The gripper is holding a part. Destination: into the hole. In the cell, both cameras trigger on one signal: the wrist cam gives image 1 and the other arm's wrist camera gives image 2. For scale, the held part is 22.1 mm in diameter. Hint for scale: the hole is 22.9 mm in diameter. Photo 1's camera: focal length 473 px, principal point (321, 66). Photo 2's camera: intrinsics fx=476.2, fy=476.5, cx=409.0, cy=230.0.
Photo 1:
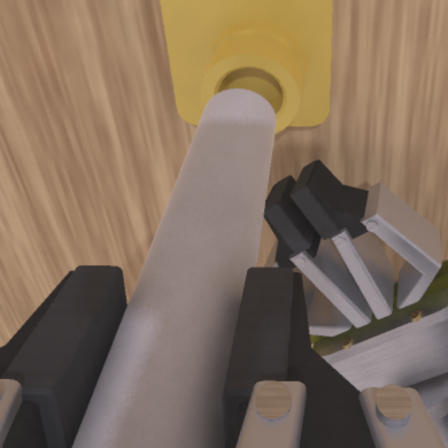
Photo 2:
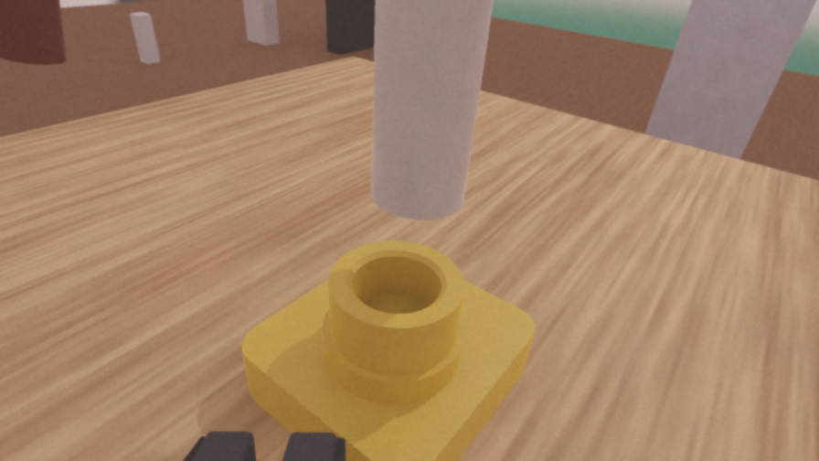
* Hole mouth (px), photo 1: (250, 98)
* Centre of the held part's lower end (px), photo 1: (239, 119)
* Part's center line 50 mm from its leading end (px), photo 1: (204, 256)
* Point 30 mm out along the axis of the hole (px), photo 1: (237, 152)
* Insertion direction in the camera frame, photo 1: [0.00, -0.47, 0.88]
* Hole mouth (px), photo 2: (397, 279)
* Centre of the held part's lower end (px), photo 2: (417, 195)
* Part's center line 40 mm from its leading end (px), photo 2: (433, 13)
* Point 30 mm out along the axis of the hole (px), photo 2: (404, 173)
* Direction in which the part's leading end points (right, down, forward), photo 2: [-0.06, 0.83, 0.55]
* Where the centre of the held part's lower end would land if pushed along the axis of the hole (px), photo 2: (411, 268)
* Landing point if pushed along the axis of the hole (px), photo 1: (249, 83)

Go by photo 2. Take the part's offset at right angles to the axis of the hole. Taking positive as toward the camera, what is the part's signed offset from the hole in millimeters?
-4.9 mm

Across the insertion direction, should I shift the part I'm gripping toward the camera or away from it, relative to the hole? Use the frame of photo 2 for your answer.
I should shift it toward the camera.

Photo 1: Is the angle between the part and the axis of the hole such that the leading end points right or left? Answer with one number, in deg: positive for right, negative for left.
0
